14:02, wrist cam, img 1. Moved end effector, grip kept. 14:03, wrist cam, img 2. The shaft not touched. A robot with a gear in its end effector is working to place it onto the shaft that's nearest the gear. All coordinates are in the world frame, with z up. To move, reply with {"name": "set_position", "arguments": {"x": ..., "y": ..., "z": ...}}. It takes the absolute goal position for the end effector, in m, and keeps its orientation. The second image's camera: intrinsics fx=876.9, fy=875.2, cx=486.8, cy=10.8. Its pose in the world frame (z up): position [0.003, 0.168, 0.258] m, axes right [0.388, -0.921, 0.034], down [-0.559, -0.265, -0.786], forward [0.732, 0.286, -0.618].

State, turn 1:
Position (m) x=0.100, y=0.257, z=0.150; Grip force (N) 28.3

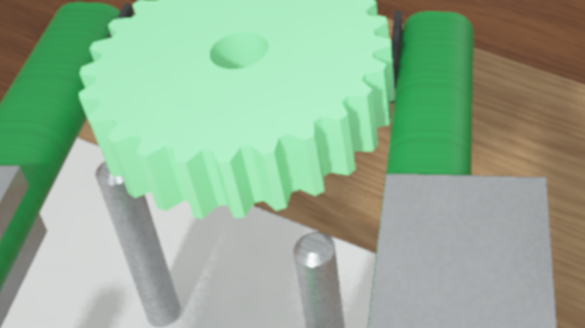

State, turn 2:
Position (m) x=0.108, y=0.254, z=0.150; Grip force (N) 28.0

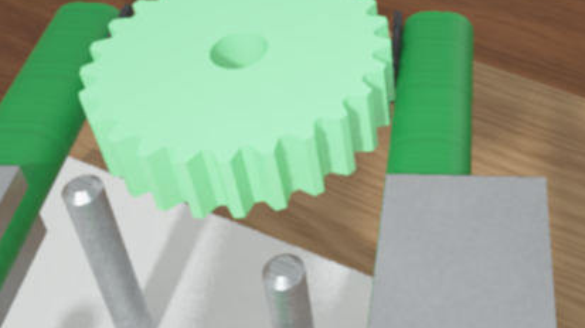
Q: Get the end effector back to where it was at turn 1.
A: {"name": "set_position", "arguments": {"x": 0.100, "y": 0.257, "z": 0.150}}

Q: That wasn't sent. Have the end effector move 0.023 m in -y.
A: {"name": "set_position", "arguments": {"x": 0.108, "y": 0.231, "z": 0.150}}
